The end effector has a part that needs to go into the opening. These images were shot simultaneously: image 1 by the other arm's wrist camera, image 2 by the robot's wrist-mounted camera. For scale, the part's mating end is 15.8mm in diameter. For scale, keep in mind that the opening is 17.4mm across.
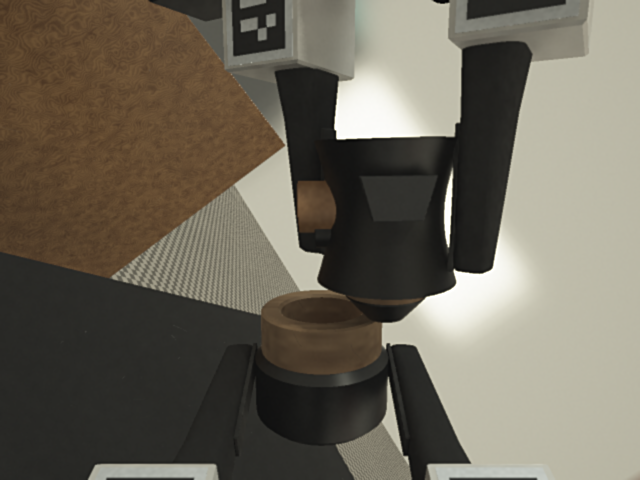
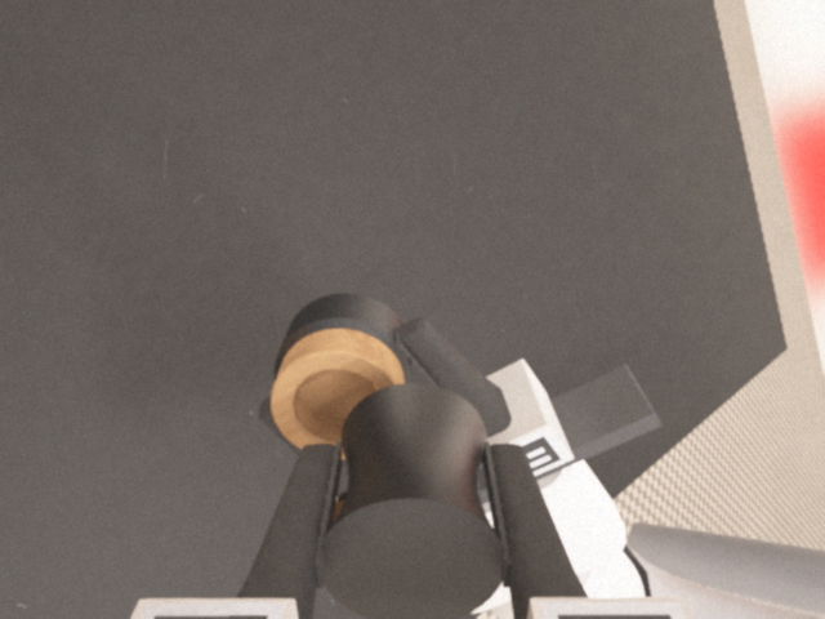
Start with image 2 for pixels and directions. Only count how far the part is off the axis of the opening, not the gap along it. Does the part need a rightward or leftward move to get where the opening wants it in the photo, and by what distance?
Leftward, 15.0 mm

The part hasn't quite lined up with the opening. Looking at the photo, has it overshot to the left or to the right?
It has overshot to the right.
